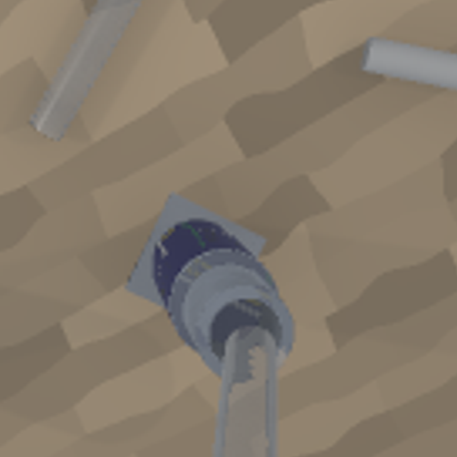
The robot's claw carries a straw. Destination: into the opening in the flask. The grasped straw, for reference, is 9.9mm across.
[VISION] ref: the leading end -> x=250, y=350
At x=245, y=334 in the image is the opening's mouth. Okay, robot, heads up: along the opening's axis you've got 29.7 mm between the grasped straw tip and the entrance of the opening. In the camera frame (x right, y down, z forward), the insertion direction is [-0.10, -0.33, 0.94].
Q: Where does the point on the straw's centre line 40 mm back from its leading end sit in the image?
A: x=246, y=430
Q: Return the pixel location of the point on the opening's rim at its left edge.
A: x=209, y=335
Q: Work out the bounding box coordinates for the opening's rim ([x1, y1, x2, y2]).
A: [209, 298, 281, 370]
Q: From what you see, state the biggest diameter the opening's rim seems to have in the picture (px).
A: 74 px
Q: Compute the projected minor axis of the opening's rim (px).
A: 71 px
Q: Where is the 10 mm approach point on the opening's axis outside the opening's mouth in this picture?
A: x=252, y=344
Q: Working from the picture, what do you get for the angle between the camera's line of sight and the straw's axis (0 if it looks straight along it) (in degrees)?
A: 19°
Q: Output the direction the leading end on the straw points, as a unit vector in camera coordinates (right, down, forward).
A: [0.05, -0.44, 0.90]
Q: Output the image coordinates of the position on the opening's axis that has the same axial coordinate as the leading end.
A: x=266, y=365
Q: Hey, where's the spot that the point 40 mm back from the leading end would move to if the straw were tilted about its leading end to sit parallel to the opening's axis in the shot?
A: x=286, y=401
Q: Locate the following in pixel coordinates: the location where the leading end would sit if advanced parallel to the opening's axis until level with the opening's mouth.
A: x=231, y=321
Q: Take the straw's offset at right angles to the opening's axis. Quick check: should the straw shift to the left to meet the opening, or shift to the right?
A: It should shift to the right.
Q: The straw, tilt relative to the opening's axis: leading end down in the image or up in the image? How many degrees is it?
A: Up, 7°
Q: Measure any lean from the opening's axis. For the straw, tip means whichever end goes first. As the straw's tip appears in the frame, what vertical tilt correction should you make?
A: Tip tilted down
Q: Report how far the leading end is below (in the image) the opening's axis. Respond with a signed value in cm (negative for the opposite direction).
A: -0.30
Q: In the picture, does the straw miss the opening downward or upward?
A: It misses upward in the picture.
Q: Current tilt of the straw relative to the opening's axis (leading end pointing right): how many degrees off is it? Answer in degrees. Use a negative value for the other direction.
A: 9
